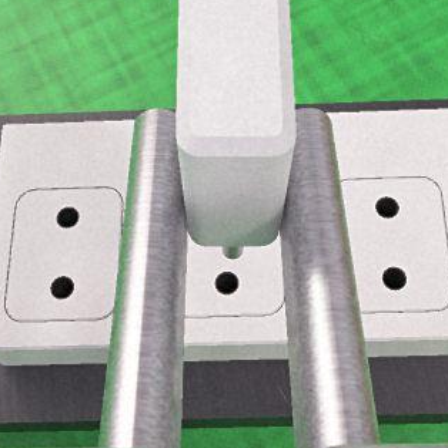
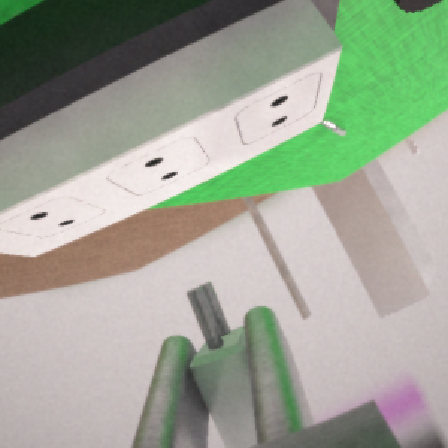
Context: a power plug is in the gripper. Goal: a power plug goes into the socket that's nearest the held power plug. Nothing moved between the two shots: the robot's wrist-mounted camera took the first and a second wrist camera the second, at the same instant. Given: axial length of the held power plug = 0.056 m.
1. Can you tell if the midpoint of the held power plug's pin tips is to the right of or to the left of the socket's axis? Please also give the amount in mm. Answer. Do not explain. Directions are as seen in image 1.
right, 2.8 mm
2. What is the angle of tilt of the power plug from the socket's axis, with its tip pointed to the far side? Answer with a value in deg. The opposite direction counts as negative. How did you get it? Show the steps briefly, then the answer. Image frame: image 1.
If it were straight, the power plug would be seen about 22° from end-on
It's seen about 23° from end-on
Its back end leans 23 - 22 = 1° to the far side, so its tip points to the near side
So: -1
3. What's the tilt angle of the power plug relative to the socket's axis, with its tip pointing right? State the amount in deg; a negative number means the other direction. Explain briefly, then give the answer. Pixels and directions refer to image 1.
Tip at (232, 206)
50 mm back along its center line: (234, 71)
If it were straight, that would be at (213, 80)
The difference has a component of 23.1 px right
At about 6.91 px/mm, that's 23.1 / 6.91 = 3.3 mm
Its back end leans asin(3.3 / 50) = 4° that way, so its tip points left
So: -4
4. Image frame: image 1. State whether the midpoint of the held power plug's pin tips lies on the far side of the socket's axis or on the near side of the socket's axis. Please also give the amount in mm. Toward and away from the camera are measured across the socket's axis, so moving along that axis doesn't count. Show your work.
Image 1: tip at (232, 206), socket at (226, 247)
Image 2: tip at (199, 286), socket at (162, 169)
Let g be the gap along the axis, d the offset away from image 1's camera, and s the offset to the right in image 1
s ≈ 2.8 mm
In image 1 it looks 8.0 mm out along the axis: 0.32 g + 0.95 d - 0.02 s = 8.0
In image 2 it looks 35.5 mm out along the axis: 0.95 g + 0.29 d + 0.09 s = 35.5
Solving: g = 38.5 mm, d = -4.5 mm
So: near side, 4.5 mm
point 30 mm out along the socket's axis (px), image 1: (218, 204)
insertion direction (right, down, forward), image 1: [0.05, 0.39, 0.92]
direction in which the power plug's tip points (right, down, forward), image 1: [-0.01, 0.42, 0.91]
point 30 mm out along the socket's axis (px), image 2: (200, 255)
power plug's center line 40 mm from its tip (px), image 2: (249, 405)
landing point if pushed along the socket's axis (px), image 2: (149, 171)
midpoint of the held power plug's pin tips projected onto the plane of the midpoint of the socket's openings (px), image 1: (240, 261)
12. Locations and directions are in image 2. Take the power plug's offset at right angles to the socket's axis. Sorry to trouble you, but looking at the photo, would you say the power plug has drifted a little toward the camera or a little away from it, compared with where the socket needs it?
toward
